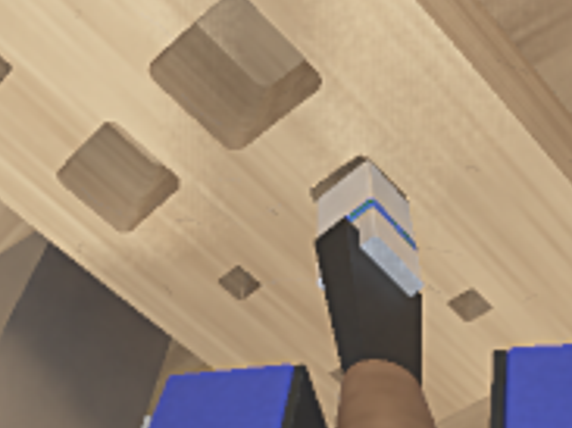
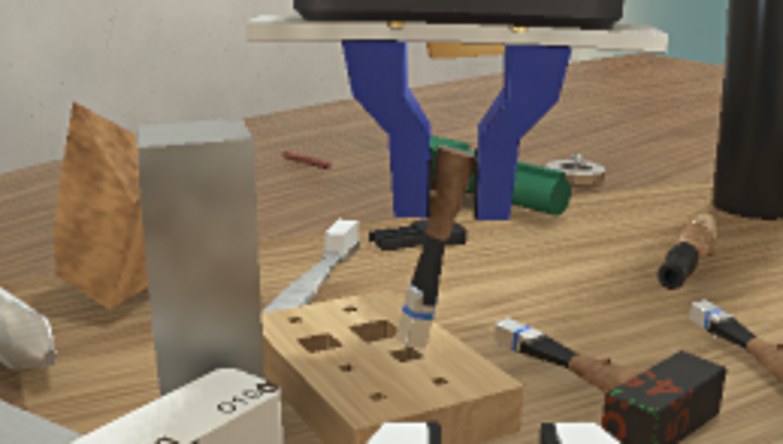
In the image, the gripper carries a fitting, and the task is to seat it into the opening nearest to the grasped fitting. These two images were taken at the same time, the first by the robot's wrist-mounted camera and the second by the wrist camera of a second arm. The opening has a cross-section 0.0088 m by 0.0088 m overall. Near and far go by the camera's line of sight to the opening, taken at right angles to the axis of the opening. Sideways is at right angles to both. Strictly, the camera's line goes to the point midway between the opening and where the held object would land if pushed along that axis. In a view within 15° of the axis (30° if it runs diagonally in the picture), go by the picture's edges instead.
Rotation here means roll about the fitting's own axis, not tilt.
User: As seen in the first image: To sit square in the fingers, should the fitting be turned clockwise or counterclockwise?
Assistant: Clockwise
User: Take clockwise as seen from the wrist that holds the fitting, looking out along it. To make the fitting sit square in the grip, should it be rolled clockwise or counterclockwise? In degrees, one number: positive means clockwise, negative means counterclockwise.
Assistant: 30
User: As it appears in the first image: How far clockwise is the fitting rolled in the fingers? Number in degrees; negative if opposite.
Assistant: -30
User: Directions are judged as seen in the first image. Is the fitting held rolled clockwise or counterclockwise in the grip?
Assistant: Counterclockwise
